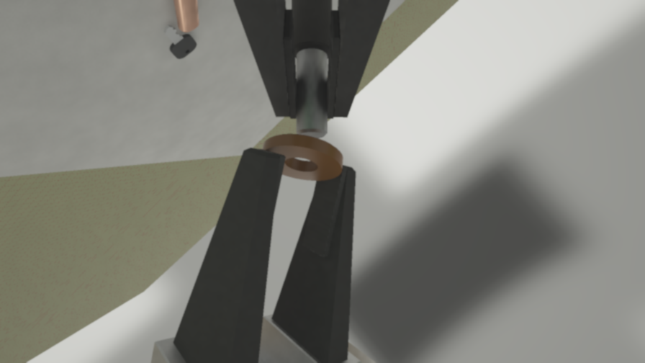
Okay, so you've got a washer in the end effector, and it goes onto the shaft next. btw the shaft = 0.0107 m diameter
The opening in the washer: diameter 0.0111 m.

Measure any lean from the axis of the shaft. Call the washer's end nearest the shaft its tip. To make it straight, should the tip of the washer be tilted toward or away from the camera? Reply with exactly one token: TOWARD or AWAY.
TOWARD
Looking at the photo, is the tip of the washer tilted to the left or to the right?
To the right.
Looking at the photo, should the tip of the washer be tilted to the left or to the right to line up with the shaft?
To the left.
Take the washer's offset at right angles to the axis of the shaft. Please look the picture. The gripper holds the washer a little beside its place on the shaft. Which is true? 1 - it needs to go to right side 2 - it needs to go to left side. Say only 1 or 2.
1
